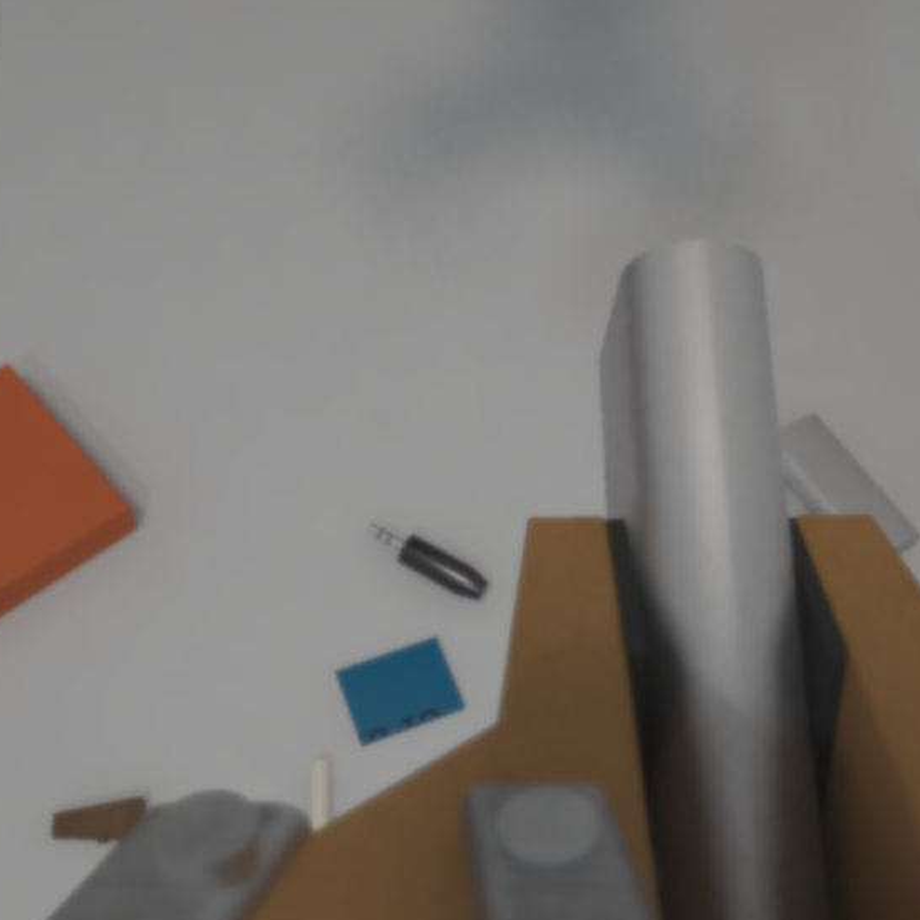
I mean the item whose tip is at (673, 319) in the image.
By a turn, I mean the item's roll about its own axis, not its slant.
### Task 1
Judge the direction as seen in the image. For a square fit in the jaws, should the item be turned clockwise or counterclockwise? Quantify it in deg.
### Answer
2 degrees counterclockwise

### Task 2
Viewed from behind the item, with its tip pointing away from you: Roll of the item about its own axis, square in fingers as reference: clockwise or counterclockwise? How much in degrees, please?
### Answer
2 degrees clockwise

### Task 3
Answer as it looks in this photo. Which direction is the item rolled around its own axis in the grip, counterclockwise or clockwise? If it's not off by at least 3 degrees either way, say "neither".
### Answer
neither
